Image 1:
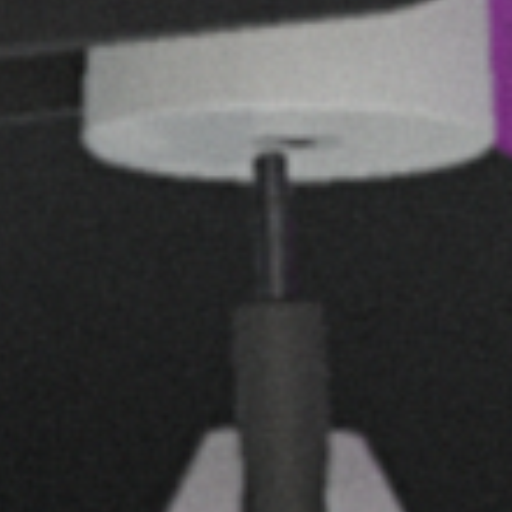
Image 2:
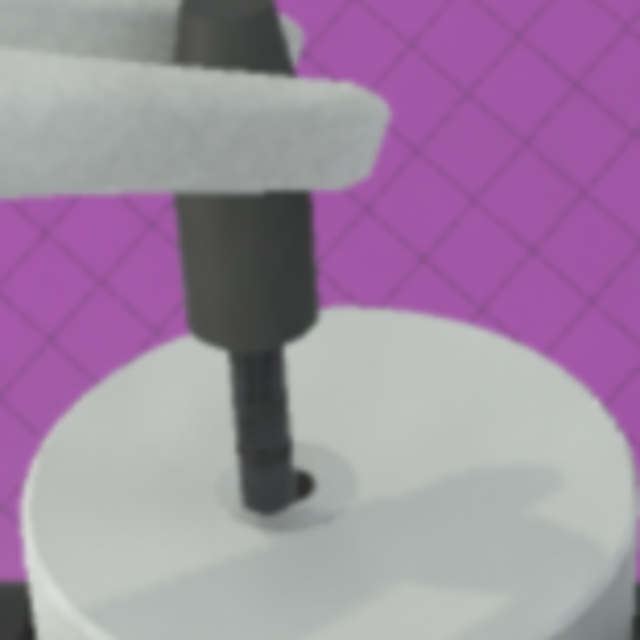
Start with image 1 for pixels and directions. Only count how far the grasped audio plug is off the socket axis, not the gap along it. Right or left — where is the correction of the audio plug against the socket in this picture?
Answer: Right

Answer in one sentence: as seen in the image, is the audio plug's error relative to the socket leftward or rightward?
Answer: Its error is leftward.

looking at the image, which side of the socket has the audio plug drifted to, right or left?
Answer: left

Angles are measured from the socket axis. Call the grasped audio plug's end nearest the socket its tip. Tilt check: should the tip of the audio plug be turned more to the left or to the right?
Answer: right

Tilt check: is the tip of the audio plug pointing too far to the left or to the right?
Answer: left

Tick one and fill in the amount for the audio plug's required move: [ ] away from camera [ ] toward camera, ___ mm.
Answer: Away from camera, 2.7 mm
